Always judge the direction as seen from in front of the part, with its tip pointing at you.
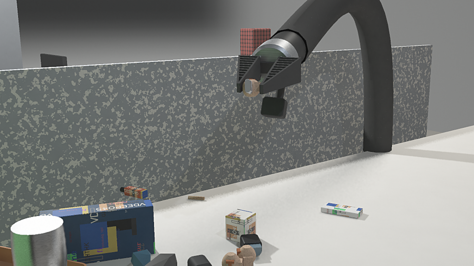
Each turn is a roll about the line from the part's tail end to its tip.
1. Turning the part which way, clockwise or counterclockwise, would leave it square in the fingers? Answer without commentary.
clockwise

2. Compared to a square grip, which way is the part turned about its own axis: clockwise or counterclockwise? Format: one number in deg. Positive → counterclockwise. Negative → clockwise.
7
